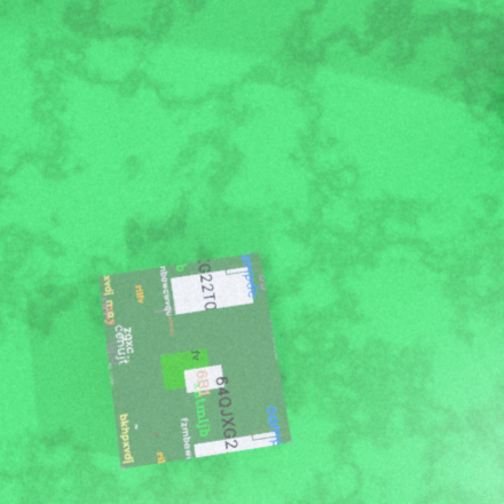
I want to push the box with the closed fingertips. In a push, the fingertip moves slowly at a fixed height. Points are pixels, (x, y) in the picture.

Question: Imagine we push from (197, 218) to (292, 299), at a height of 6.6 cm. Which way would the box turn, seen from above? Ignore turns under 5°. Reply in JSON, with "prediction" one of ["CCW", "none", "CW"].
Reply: {"prediction": "CW"}
